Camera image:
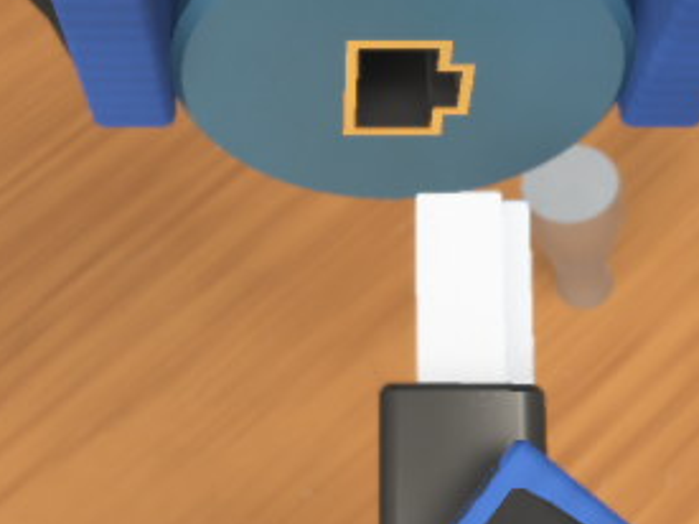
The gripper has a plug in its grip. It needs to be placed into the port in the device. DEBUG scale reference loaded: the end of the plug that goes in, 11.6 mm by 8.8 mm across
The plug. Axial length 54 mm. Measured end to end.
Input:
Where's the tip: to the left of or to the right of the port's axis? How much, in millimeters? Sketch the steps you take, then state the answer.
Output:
Tip at [460, 207], port at [395, 89]
Gap along the axis ≈ 12.2 mm
Pushed straight in, it lands at [451, 89]
Its miss has a component of 55.3 px to the right
Scale that way ≈ 11.29 px/mm
Offset = 55.3 / 11.29 = 4.9 mm
Final answer: right, 4.9 mm
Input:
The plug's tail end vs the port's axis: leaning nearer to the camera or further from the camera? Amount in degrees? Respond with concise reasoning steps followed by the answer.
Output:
If it were straight, the plug would be seen about 59° from end-on
It's seen about 78° from end-on
Its tail end leans 78 - 59 = 19° further from the camera, so its tip points nearer to the camera
Final answer: further, 19 degrees
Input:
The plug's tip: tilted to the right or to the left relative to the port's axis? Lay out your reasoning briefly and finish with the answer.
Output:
Tip at [460, 207]
20 mm back along its center line: [463, 456]
If it were straight, that would be at [478, 437]
The difference has a component of 13.8 px to the left
At about 13.11 px/mm, that's 13.8 / 13.11 = 1.1 mm
Its tail end leans asin(1.1 / 20) = 3° that way, so its tip points to the right
Final answer: right
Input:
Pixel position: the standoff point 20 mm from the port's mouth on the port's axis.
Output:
[405, 291]
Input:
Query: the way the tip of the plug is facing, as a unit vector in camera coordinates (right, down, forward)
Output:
[0.02, -0.96, 0.29]
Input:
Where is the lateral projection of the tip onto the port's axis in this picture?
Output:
[401, 207]
